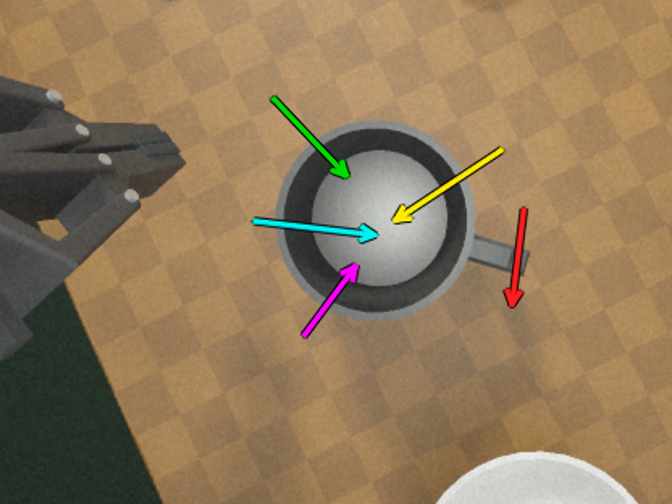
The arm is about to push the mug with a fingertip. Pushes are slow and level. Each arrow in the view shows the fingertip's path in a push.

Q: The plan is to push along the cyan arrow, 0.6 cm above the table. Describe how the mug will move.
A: It slides, and turns counterclockwise by about 15° (seen from above).
